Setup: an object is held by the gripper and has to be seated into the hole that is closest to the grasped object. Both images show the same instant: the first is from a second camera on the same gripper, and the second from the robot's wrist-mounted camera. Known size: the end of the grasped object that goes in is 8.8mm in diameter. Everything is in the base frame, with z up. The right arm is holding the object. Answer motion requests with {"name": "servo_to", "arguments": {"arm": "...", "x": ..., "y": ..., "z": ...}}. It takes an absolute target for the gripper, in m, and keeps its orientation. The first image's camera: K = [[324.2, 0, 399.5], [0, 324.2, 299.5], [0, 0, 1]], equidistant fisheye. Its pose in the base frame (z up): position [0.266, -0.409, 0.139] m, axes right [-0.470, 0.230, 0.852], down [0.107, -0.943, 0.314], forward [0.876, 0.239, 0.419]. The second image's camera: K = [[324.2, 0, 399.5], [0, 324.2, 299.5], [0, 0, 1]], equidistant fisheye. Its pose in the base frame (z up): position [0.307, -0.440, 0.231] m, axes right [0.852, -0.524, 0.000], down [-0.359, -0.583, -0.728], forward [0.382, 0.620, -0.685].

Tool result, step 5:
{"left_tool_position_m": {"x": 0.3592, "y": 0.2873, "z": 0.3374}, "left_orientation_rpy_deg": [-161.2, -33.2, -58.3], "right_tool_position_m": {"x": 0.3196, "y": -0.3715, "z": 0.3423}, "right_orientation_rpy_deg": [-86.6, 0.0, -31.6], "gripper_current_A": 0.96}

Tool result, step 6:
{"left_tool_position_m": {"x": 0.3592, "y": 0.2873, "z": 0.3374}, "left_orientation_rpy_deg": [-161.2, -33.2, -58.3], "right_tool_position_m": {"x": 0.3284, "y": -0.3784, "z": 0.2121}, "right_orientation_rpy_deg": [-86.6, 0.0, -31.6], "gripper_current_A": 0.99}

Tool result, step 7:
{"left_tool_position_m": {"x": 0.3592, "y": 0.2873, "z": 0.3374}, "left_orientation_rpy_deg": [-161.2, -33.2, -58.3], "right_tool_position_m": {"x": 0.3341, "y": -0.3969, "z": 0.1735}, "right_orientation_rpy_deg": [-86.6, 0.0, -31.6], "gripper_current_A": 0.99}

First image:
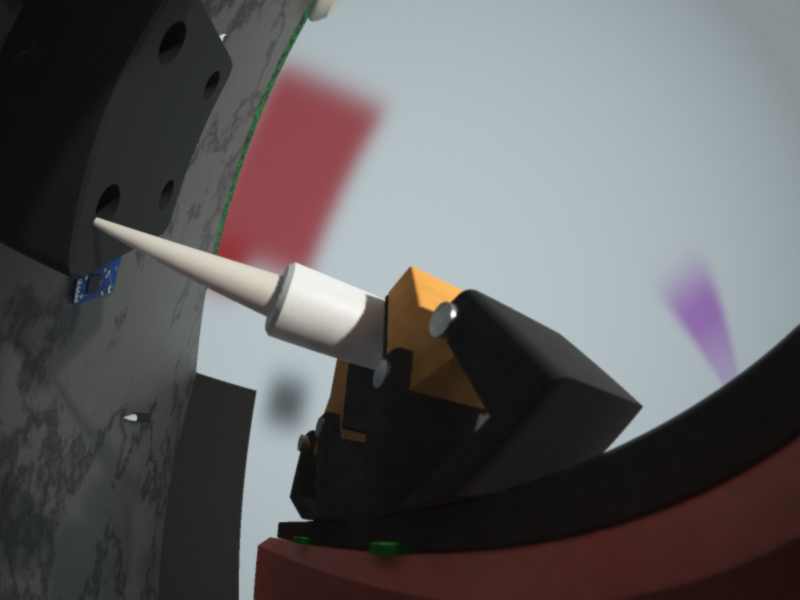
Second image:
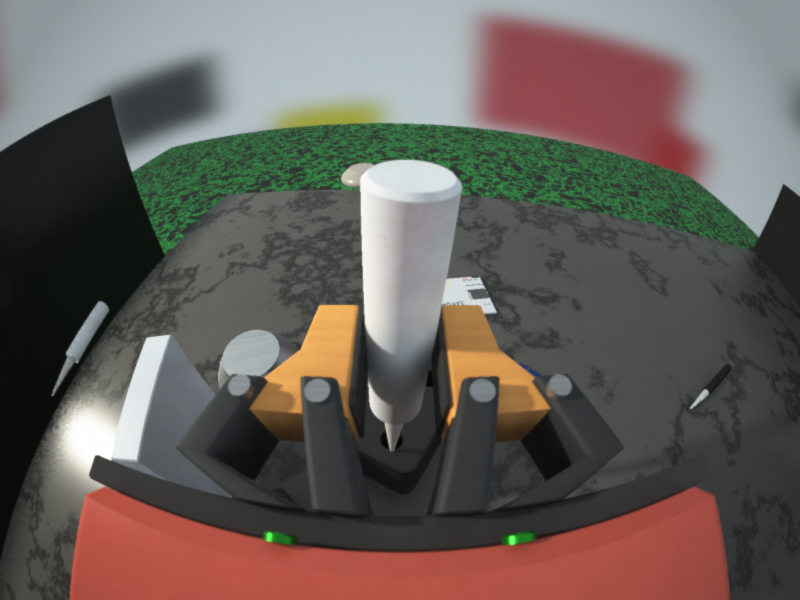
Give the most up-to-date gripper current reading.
0.99 A
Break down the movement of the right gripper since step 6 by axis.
{"x": 0.0057, "y": -0.0185, "z": -0.0386}
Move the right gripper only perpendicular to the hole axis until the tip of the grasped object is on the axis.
{"name": "servo_to", "arguments": {"arm": "right", "x": 0.3366, "y": -0.3926, "z": 0.1735}}
